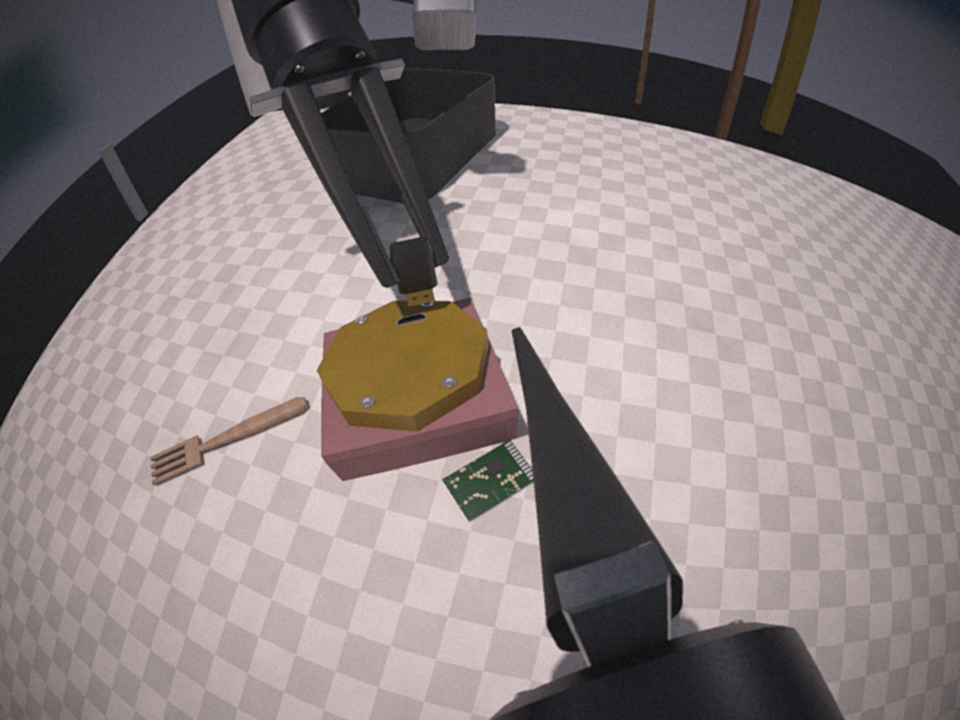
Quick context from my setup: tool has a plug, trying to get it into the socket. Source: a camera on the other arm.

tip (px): (421, 301)
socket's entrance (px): (411, 318)
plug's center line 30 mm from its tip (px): (409, 250)
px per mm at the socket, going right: 1.9
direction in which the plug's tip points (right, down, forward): [0.10, 0.72, 0.68]
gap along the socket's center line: 6.9 mm
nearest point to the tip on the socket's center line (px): (408, 308)
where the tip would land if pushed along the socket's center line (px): (423, 312)

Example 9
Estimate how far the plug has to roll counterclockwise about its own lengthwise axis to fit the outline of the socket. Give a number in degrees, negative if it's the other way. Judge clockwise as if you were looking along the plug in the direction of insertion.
4

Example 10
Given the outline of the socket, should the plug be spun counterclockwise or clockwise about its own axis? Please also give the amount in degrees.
counterclockwise, 4°

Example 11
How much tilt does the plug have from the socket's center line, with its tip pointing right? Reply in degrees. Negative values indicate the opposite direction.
1

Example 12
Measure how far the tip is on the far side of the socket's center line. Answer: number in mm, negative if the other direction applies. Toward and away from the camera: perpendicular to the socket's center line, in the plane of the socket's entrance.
3.1

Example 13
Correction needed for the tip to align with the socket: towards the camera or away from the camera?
towards

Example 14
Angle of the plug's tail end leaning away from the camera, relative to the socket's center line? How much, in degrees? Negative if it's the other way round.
0
